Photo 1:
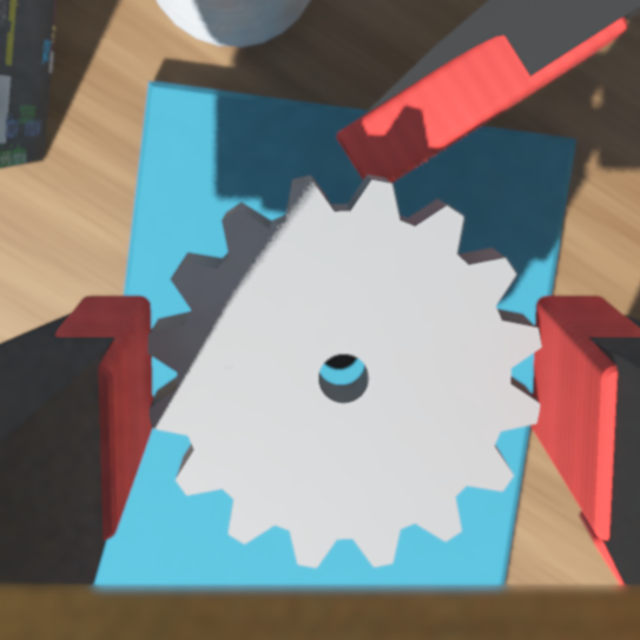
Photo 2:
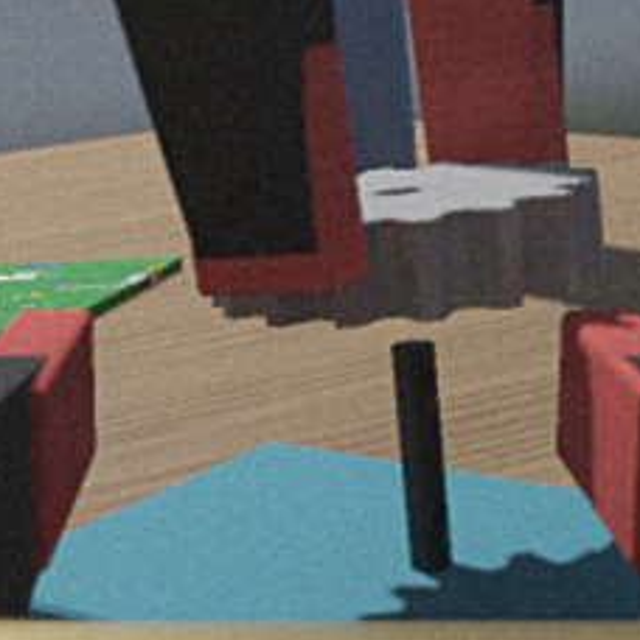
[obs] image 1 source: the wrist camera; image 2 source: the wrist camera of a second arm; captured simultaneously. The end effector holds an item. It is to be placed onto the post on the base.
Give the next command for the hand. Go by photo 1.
It's lined up and straight, so slide it straight on.
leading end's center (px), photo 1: [340, 360]
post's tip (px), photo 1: [339, 349]
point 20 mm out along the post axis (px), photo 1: [344, 374]
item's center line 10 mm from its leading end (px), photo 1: [343, 375]
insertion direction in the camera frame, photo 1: [0.00, -0.15, 0.99]
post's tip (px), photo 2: [412, 345]
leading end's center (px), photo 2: [406, 281]
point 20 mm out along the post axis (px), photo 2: [400, 199]
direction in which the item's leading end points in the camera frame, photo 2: [0.12, 0.97, 0.22]
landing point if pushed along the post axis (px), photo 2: [412, 344]
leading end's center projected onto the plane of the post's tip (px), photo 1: [338, 350]
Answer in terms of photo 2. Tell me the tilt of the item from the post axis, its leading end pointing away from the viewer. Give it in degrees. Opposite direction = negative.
-1
